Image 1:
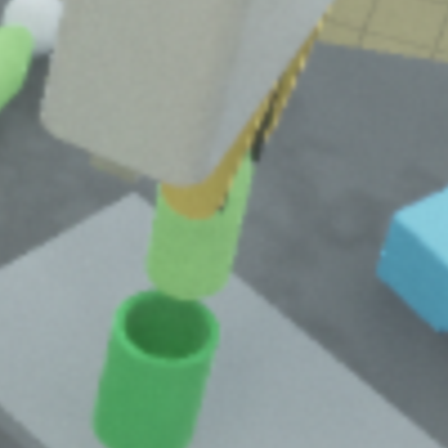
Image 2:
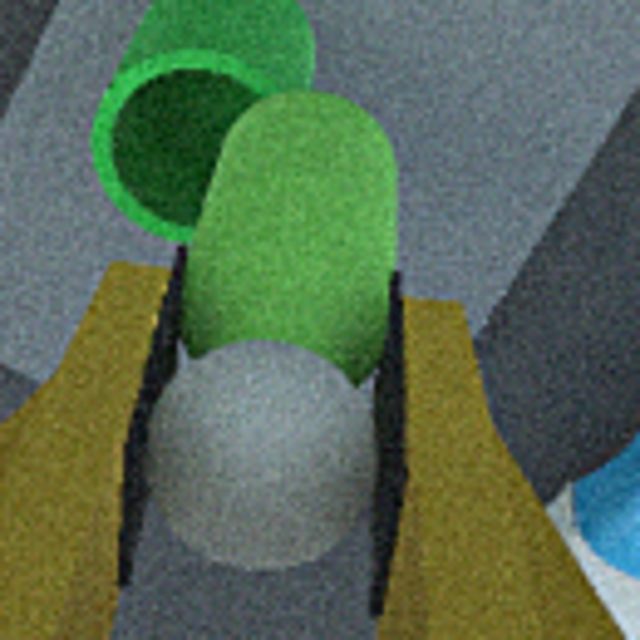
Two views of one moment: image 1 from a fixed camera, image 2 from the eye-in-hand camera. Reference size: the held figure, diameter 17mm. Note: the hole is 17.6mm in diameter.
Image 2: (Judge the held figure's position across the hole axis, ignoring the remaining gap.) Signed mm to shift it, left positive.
11.1 mm
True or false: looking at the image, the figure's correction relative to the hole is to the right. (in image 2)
False
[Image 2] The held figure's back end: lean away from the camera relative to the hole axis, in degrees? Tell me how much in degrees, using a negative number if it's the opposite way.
-1
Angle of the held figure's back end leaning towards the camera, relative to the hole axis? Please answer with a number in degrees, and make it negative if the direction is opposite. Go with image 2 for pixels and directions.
1
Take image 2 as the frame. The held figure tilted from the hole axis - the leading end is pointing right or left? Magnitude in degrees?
1° right
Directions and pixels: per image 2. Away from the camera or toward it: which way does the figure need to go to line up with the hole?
away
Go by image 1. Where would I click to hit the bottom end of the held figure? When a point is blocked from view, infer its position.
(187, 270)
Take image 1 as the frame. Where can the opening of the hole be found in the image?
(166, 327)
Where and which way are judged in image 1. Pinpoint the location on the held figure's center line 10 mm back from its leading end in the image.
(194, 236)
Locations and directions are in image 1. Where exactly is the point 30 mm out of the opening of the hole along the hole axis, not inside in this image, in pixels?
(192, 222)
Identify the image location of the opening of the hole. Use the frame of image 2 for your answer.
(196, 150)
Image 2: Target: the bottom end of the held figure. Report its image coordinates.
(308, 171)
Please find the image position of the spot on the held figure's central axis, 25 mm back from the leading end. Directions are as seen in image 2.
(288, 291)
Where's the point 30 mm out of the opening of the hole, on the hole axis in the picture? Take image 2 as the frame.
(153, 296)
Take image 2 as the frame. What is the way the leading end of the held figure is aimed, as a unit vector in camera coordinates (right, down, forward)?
[0.04, -0.24, 0.97]
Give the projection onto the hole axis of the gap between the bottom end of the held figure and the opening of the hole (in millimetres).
5.6
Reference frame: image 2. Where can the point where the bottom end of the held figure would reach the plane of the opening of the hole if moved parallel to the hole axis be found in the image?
(310, 148)
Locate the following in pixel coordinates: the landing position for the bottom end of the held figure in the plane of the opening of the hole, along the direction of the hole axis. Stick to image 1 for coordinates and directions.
(182, 289)
